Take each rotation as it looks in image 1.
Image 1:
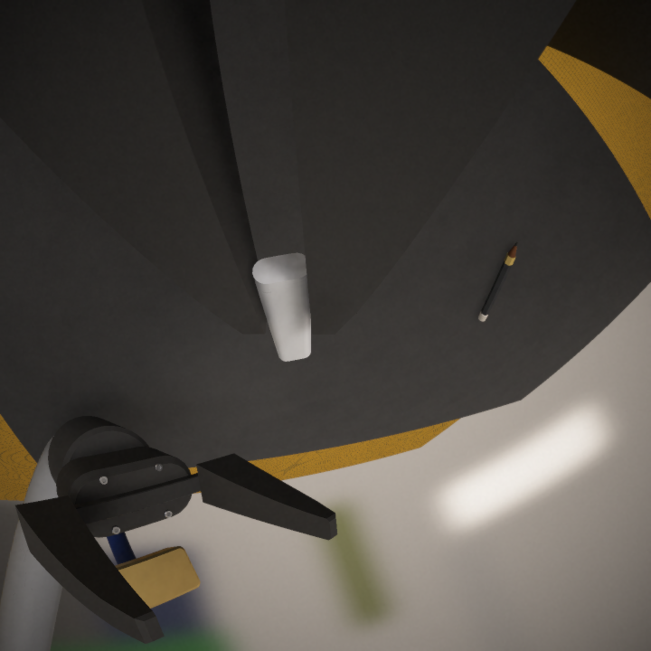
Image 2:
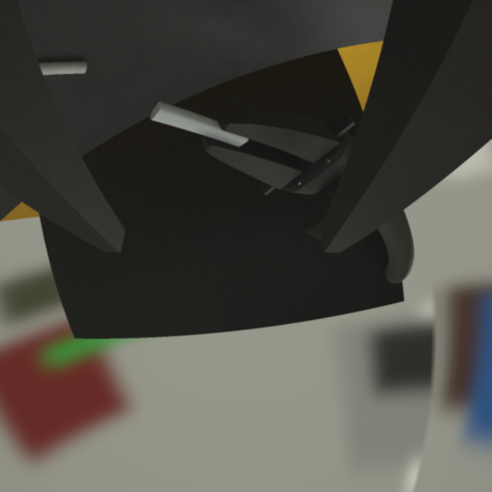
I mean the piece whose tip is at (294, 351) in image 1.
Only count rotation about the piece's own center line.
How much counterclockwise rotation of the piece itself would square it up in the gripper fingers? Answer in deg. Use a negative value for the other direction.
-12

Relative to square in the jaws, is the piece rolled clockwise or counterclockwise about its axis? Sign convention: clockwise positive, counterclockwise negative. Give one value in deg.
-12
